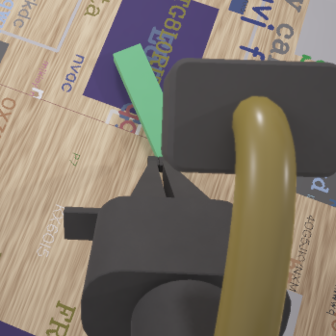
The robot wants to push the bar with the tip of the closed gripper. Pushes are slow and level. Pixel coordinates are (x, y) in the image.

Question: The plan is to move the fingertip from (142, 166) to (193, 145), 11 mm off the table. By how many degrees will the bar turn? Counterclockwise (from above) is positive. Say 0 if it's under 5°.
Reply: 31
